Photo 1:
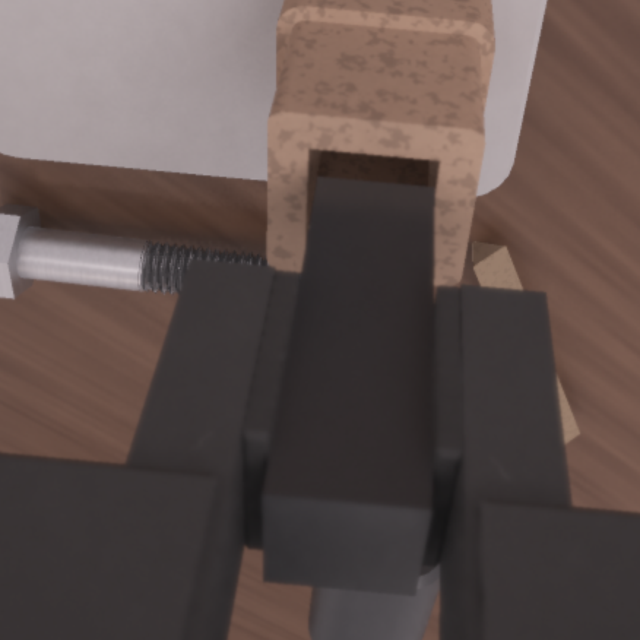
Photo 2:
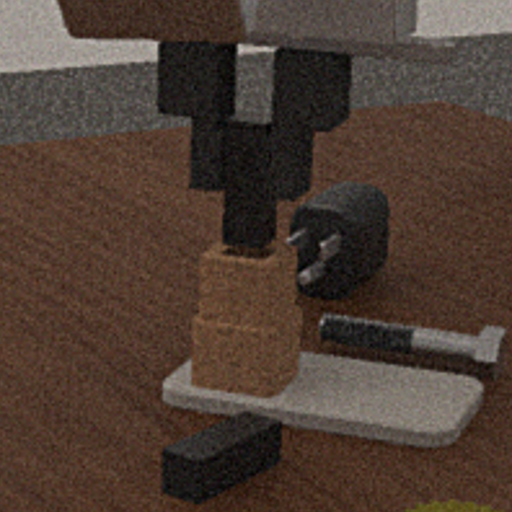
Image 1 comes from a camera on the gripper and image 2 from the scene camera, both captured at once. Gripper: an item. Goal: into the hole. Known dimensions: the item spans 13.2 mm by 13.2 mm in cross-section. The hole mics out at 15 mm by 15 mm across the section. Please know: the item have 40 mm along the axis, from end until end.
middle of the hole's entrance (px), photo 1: [369, 204]
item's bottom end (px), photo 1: [372, 226]
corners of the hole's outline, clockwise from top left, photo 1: [308, 148], [440, 160], [426, 257], [305, 245]
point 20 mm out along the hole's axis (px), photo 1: [357, 333]
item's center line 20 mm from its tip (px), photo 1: [360, 361]
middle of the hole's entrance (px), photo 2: [249, 251]
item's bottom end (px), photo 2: [249, 241]
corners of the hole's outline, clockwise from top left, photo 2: [218, 254], [235, 242], [280, 248], [264, 260]
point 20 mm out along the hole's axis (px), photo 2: [251, 189]
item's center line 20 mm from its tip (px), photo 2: [251, 179]
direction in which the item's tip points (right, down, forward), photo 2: [-0.03, 0.96, 0.27]
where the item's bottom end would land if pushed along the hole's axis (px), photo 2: [248, 250]
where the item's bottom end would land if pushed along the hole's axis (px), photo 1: [373, 209]
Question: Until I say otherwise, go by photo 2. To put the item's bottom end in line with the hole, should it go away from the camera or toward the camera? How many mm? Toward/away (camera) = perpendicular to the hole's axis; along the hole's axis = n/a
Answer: 0.8 mm toward
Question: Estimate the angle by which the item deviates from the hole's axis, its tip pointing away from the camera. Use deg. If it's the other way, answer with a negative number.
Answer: 0
